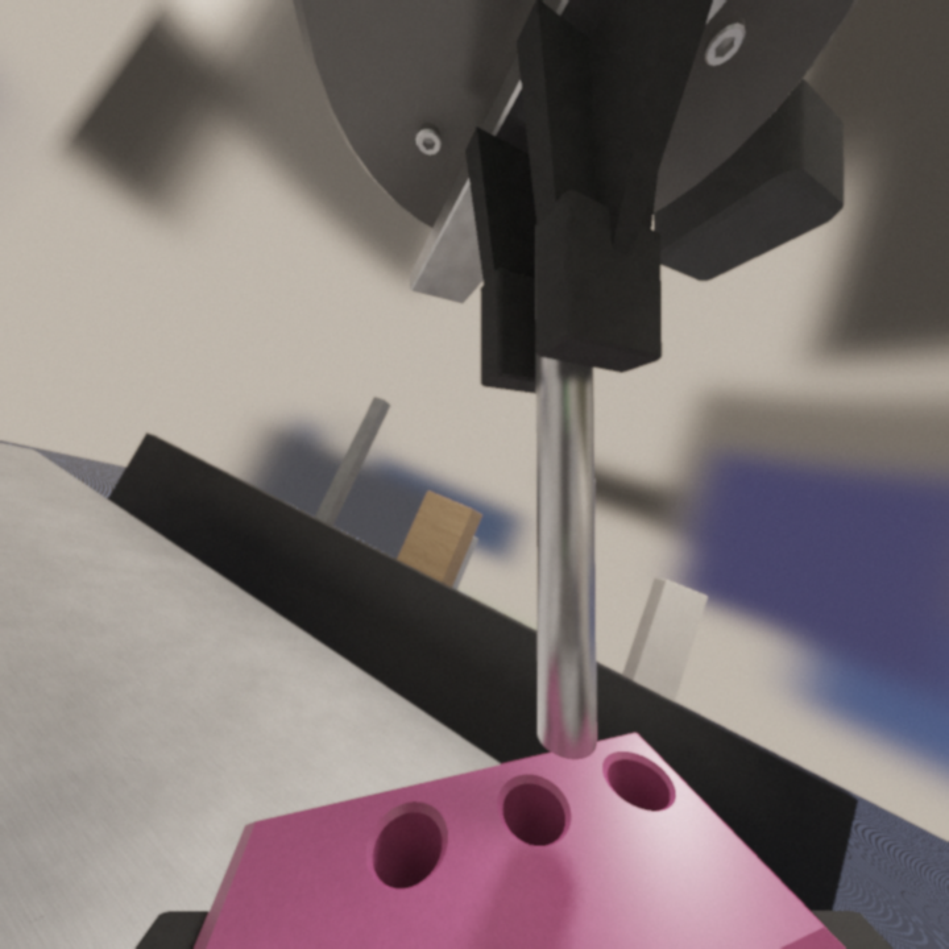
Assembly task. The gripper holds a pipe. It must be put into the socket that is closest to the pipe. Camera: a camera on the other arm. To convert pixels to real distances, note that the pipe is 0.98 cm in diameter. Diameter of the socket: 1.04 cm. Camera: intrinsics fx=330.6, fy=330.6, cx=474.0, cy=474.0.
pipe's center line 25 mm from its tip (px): (565, 589)
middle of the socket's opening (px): (533, 806)
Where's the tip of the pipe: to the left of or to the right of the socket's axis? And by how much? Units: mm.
5.6 mm right
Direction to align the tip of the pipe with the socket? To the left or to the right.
left
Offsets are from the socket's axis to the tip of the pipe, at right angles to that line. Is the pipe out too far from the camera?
Yes
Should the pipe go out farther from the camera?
No
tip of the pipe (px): (566, 735)
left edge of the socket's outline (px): (502, 800)
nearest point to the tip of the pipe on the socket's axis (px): (533, 742)
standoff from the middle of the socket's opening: 10.7 mm
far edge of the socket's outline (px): (534, 779)
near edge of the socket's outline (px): (532, 839)
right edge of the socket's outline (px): (565, 813)
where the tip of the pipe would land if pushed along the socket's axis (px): (567, 798)
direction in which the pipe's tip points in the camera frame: [0.00, 1.00, -0.01]
